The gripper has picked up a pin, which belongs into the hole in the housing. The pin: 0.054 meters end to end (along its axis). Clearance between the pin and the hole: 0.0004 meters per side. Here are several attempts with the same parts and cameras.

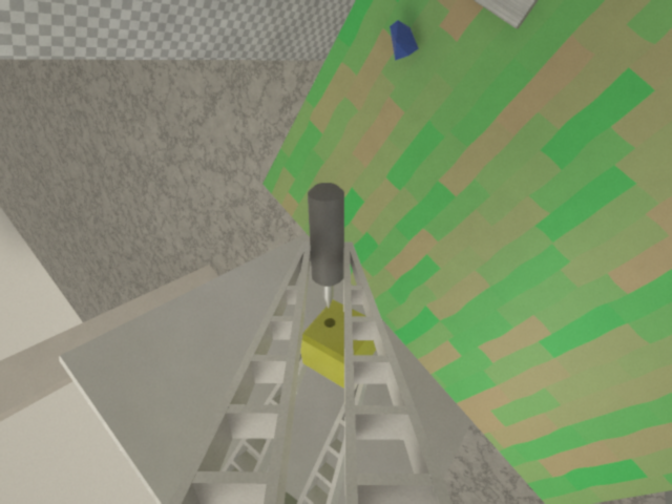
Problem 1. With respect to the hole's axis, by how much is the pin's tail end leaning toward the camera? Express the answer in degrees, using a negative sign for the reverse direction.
-8
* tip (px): (328, 307)
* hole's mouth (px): (329, 322)
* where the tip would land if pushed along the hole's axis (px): (330, 324)
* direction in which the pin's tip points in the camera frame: [0.01, 0.84, 0.55]
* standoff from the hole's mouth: 11.7 mm

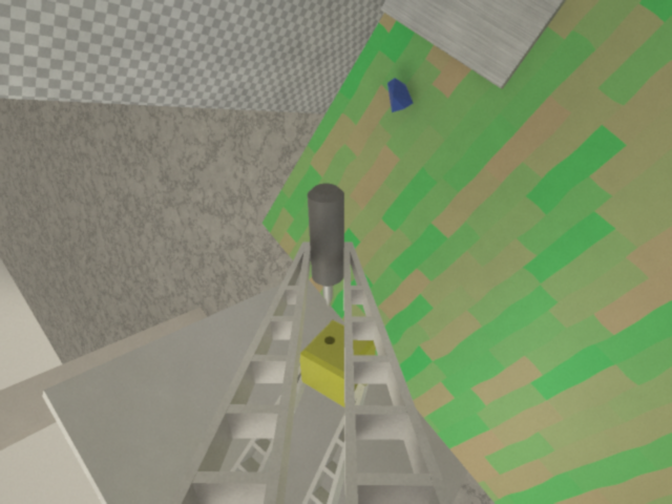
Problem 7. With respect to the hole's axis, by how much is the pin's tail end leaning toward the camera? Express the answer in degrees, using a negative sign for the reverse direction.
0
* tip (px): (328, 306)
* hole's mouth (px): (329, 340)
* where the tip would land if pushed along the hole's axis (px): (329, 345)
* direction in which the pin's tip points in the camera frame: [0.01, 0.82, 0.57]
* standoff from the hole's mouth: 24.2 mm

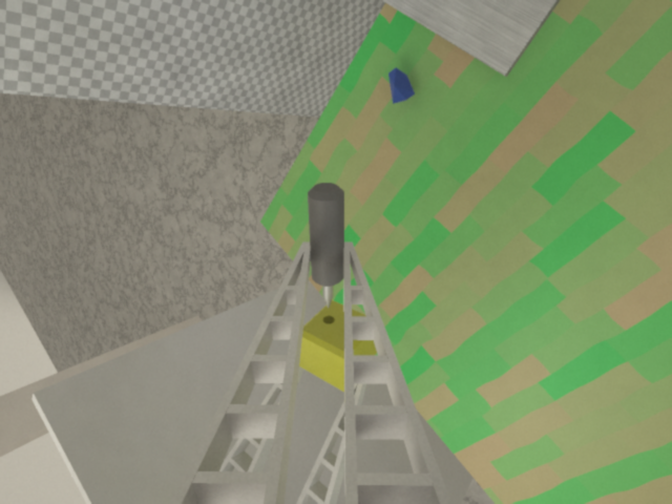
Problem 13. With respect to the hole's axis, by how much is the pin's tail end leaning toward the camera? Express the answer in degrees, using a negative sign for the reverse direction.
0
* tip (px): (328, 307)
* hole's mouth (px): (328, 319)
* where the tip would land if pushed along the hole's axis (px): (328, 319)
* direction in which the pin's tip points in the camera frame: [0.01, 0.84, 0.55]
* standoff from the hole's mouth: 7.0 mm

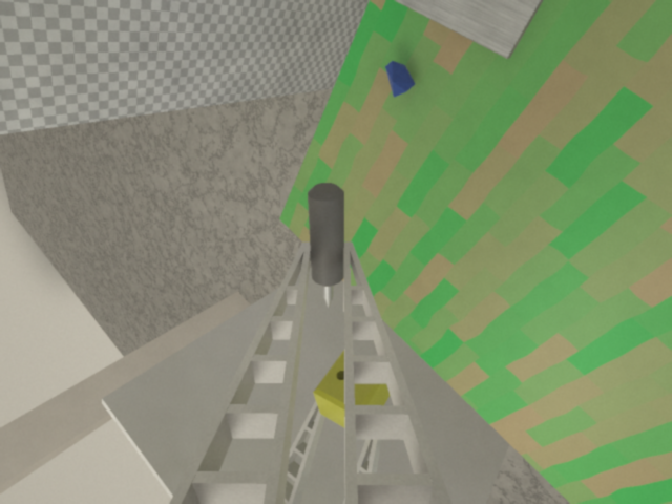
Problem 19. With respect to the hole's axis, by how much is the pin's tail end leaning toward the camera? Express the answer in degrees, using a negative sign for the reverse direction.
-5
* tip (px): (328, 307)
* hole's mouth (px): (341, 375)
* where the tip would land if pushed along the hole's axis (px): (341, 361)
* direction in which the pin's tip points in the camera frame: [0.01, 0.84, 0.55]
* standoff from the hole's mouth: 38.3 mm

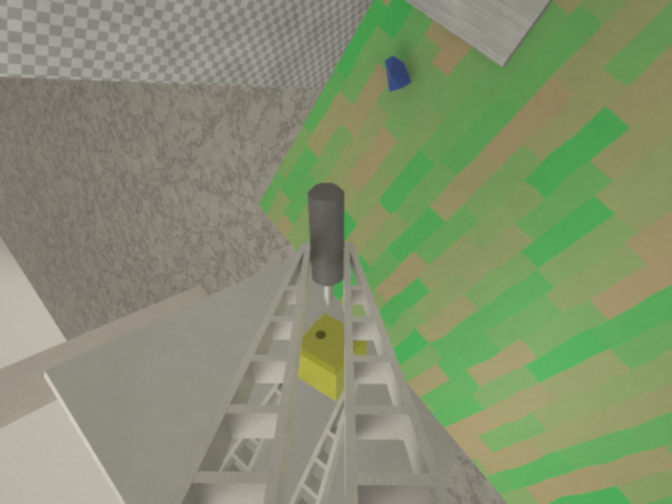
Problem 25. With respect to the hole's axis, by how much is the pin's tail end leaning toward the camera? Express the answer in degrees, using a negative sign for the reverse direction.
-5
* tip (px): (328, 307)
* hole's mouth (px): (320, 334)
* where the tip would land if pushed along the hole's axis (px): (329, 340)
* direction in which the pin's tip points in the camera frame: [0.01, 0.84, 0.55]
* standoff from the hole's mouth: 21.5 mm
